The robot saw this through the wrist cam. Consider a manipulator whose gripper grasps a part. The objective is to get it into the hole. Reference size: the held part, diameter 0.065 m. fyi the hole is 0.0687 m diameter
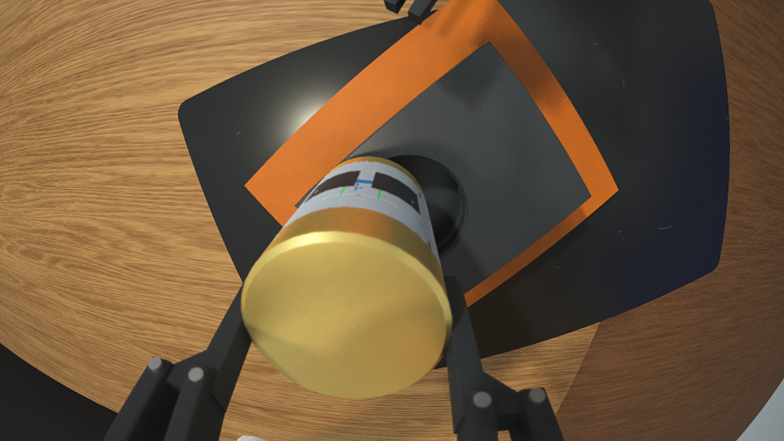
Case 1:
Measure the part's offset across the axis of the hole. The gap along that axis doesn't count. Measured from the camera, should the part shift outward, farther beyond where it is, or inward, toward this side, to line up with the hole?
Outward
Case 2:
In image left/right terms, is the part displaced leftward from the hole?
Yes
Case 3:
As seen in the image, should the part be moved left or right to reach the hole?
Right
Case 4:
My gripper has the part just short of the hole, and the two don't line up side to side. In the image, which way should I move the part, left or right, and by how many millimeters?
Right, 22.8 mm
